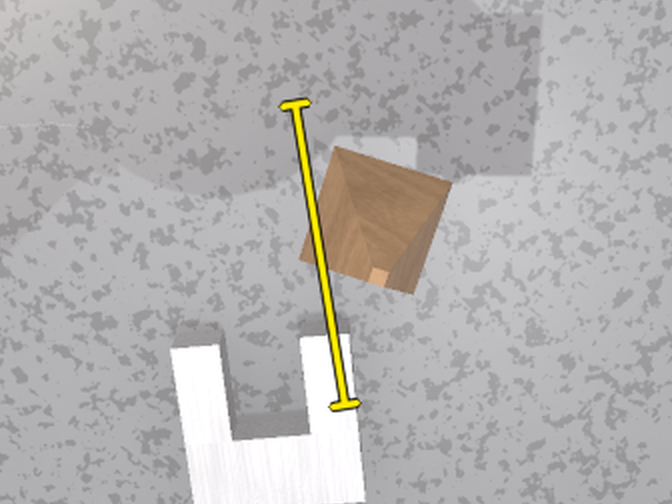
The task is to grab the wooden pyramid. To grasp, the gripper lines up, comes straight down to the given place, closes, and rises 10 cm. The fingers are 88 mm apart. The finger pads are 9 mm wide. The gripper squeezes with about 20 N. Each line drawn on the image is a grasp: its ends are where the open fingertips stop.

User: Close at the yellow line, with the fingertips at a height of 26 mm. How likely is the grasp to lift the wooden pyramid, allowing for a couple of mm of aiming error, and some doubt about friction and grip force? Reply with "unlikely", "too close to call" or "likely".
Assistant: unlikely
